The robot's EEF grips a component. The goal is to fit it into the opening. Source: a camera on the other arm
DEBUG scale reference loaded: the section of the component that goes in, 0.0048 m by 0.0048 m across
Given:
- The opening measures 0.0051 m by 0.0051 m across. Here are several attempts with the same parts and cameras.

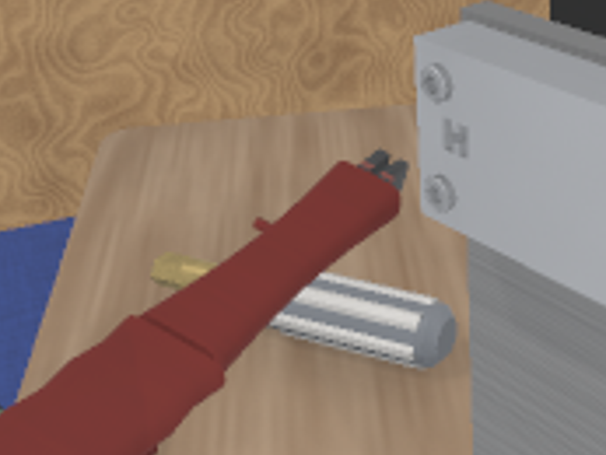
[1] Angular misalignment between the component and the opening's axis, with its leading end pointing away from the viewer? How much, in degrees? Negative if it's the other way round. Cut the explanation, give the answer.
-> 18.4
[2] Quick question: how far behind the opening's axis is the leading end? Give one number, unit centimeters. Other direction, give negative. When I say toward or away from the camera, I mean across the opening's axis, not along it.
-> -0.1
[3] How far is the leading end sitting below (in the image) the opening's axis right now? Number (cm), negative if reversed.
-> 0.1
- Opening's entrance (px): [455, 138]

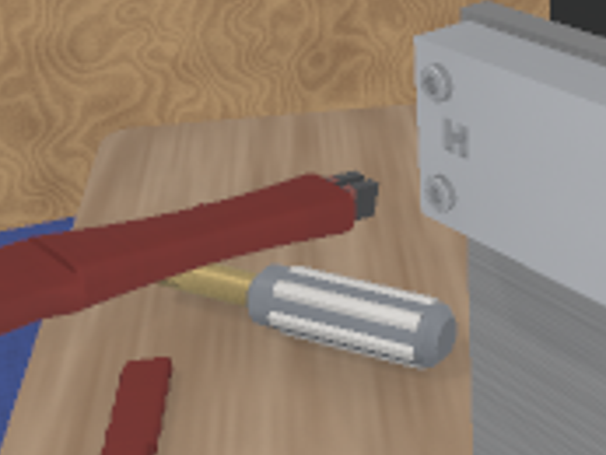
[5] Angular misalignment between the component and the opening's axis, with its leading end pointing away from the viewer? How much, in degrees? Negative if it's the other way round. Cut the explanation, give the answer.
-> 10.6
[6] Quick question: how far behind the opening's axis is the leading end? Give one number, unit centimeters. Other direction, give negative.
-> 0.2
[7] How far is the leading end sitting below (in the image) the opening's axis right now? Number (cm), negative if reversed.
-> 0.2
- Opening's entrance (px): [455, 138]

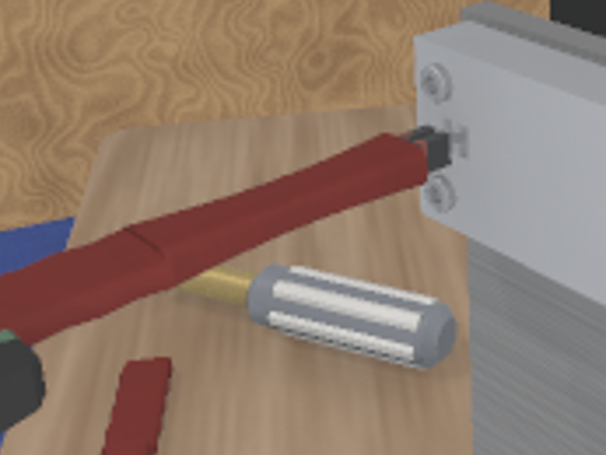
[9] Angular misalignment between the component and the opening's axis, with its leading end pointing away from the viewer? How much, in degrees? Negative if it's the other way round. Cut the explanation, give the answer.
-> 0.0
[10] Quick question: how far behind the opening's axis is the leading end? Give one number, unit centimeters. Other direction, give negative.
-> 0.0
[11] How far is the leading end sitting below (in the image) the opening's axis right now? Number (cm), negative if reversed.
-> 0.0
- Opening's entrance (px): [455, 138]

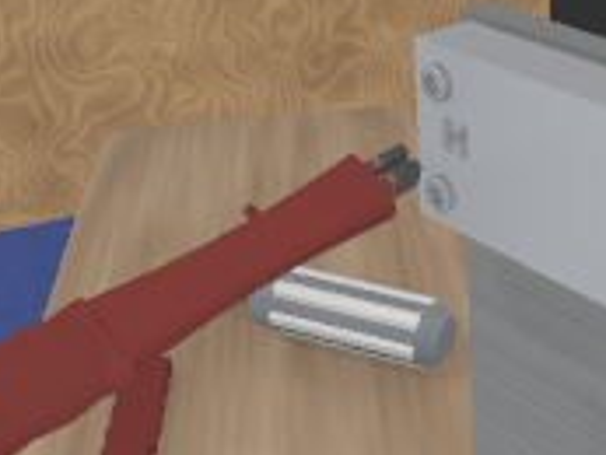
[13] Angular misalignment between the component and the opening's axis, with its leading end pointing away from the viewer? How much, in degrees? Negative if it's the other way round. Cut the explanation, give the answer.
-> -8.3
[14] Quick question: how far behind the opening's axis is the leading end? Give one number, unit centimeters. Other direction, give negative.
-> 0.0
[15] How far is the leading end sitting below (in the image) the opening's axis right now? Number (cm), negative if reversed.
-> 0.1
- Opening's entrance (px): [455, 138]

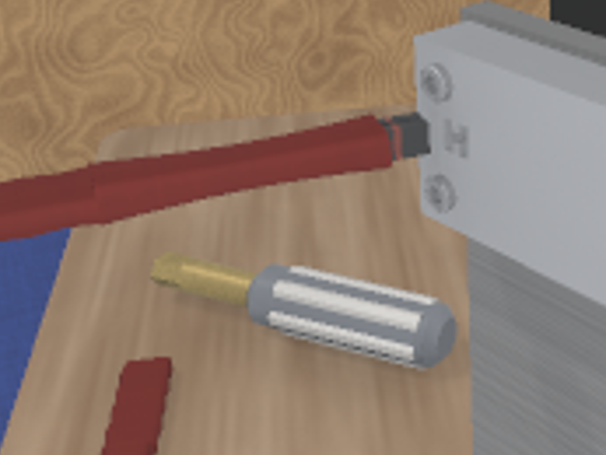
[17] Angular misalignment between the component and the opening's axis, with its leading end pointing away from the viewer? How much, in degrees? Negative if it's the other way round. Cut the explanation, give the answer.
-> -18.1
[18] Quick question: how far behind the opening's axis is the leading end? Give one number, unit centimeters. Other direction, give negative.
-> 0.3
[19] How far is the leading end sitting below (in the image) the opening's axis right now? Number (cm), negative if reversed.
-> -0.2
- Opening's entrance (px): [455, 138]

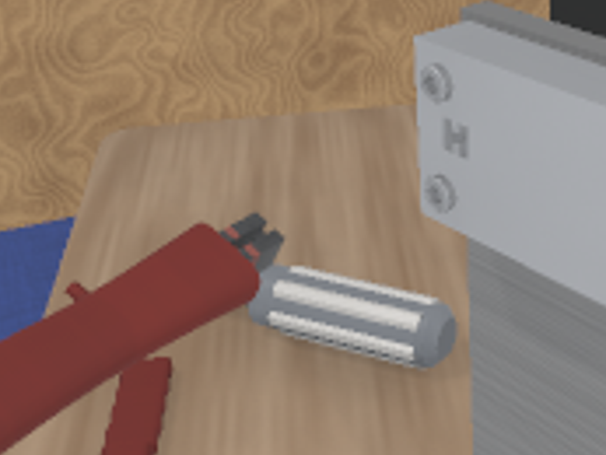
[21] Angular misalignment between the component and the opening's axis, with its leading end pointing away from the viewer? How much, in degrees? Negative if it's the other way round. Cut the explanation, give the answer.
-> 14.2
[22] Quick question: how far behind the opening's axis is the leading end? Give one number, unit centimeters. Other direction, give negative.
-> -0.9
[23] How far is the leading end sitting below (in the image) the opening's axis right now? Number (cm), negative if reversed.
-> 0.3
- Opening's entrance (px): [455, 138]

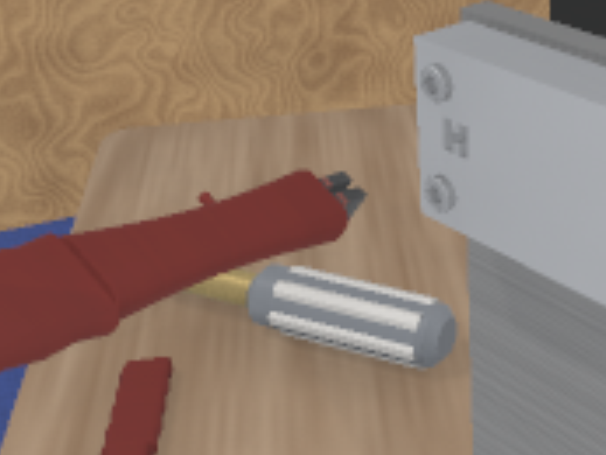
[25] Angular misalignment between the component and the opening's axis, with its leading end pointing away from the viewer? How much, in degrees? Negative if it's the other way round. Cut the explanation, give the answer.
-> 21.0
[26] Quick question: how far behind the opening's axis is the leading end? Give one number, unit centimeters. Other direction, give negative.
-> 0.3
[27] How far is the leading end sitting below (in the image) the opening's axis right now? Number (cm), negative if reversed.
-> 0.2
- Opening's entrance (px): [455, 138]

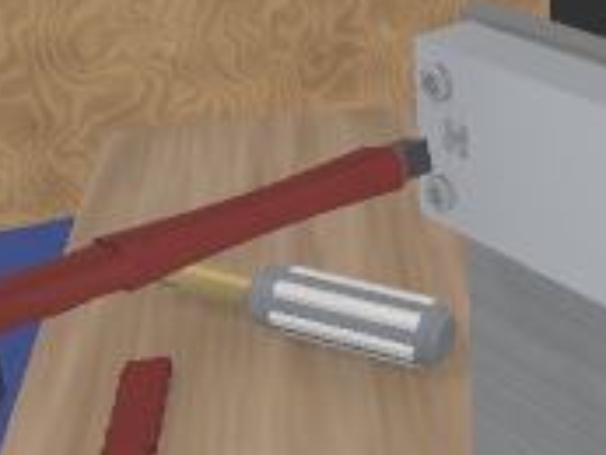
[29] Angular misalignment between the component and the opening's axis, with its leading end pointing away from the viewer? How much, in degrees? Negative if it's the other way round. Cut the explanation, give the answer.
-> -2.2
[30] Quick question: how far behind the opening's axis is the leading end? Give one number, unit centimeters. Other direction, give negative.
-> 0.2
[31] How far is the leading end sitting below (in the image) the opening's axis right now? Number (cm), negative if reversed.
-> 0.0
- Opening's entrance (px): [455, 138]
